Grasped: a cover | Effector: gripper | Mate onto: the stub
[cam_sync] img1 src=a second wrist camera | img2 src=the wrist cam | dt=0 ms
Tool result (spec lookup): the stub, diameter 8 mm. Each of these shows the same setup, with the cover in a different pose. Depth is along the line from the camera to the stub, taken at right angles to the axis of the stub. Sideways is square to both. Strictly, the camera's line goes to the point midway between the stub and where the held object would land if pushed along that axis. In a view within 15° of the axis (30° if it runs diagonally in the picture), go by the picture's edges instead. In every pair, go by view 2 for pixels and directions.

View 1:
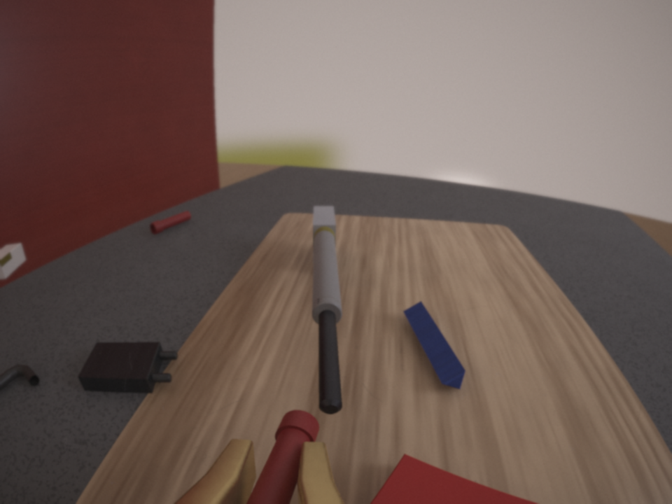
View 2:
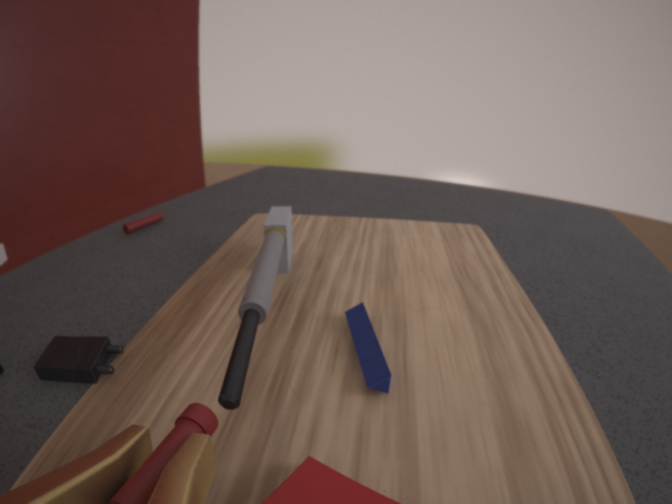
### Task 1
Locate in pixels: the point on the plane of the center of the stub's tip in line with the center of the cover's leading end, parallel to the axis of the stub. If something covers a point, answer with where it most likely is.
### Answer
[203, 413]
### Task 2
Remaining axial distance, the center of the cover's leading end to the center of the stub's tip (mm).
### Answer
1.9 mm

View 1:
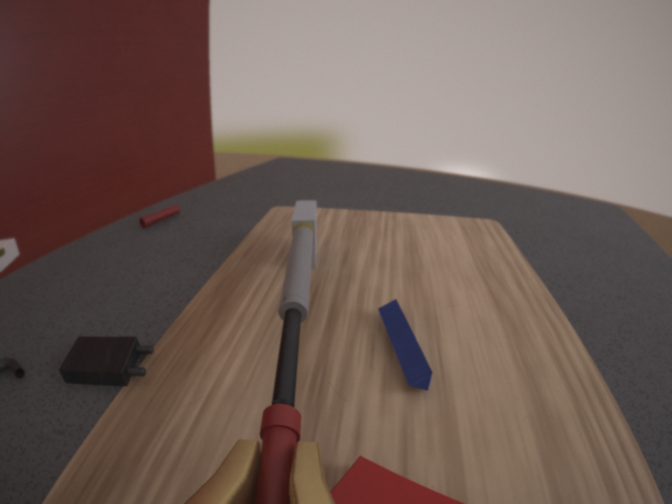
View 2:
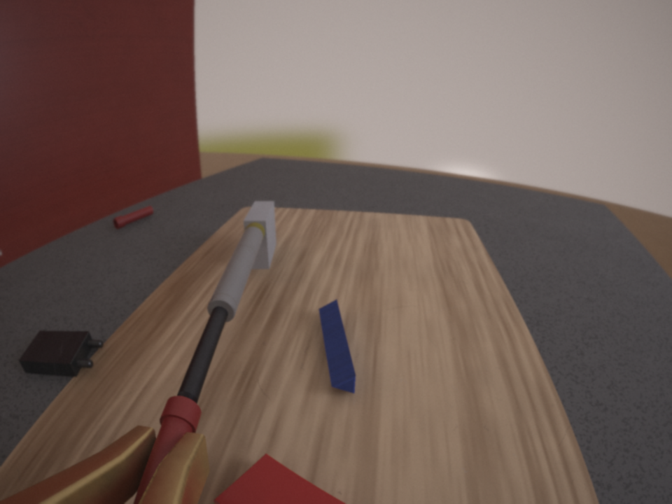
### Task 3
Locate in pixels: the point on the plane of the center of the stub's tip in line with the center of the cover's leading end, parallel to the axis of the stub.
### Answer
[186, 401]
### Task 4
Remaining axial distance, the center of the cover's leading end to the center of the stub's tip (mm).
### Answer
2.8 mm

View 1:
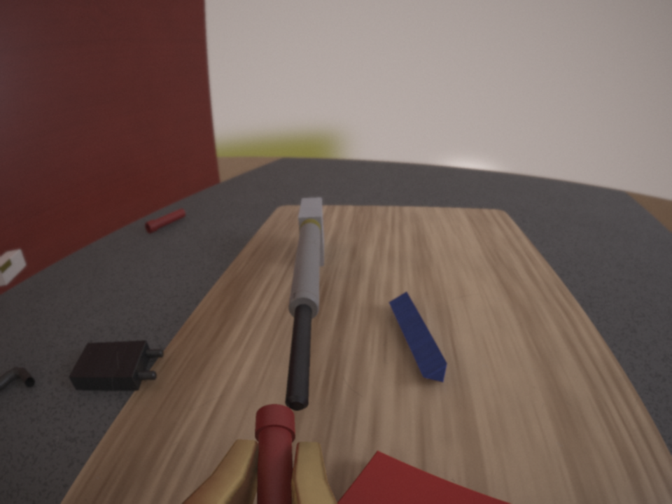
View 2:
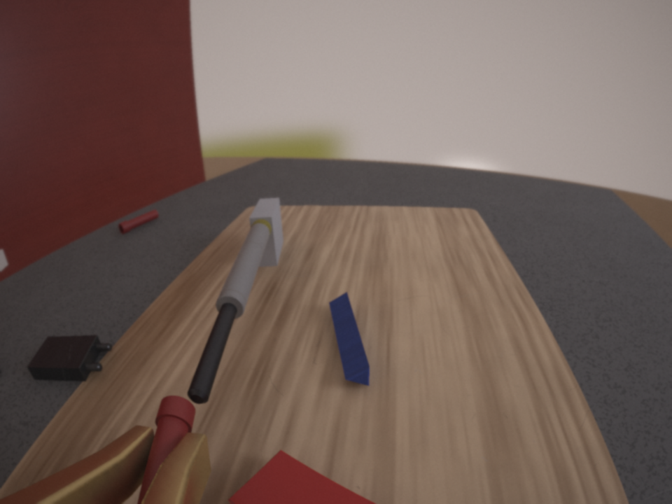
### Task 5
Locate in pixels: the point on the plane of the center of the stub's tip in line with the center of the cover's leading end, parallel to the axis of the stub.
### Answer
[179, 402]
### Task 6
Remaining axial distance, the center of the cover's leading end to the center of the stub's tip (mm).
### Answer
2.2 mm

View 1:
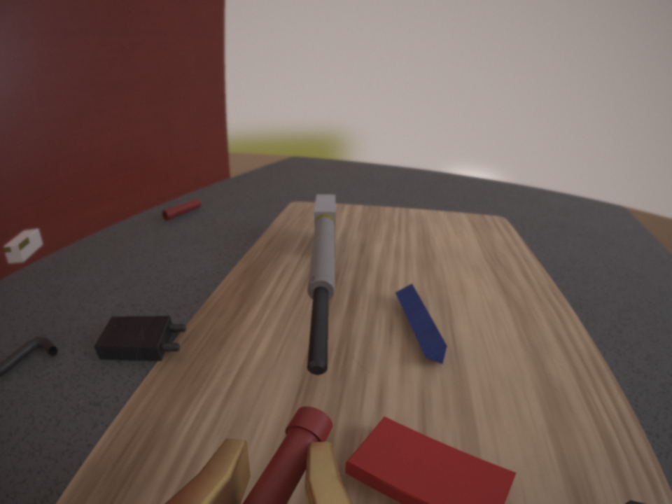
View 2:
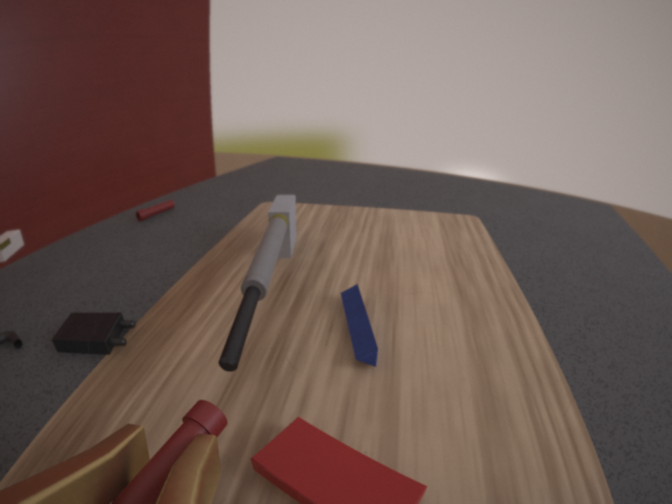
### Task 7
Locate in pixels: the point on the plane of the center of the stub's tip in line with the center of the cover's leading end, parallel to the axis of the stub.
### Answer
[227, 367]
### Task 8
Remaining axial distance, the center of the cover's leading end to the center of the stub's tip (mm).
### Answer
24.0 mm

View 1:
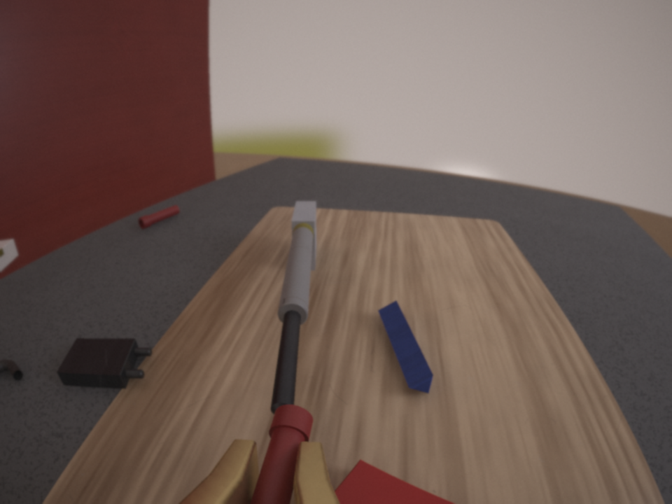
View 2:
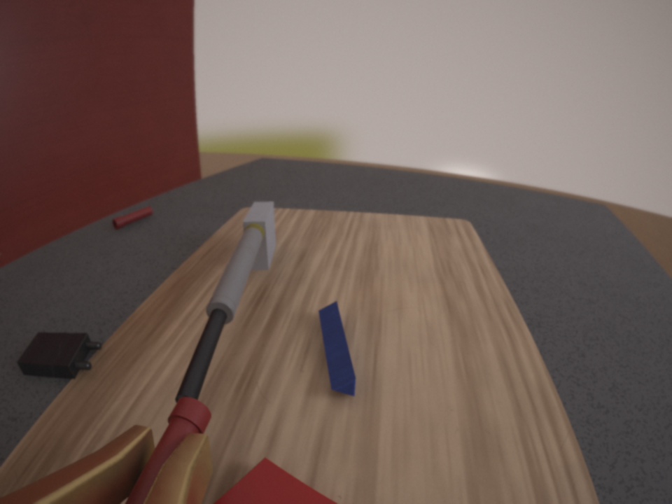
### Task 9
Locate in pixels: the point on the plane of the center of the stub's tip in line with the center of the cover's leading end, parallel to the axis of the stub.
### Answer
[195, 406]
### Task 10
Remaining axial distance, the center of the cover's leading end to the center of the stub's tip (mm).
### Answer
1.1 mm
